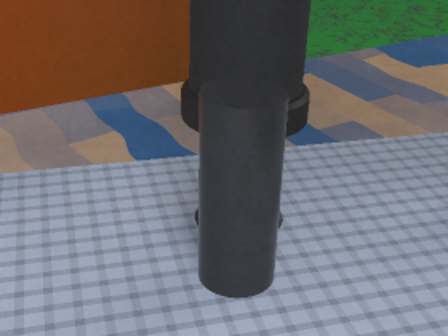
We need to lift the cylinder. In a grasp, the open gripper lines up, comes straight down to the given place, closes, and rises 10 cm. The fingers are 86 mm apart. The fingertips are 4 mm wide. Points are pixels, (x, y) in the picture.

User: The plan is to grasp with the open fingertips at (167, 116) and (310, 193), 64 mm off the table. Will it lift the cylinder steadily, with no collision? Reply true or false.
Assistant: true
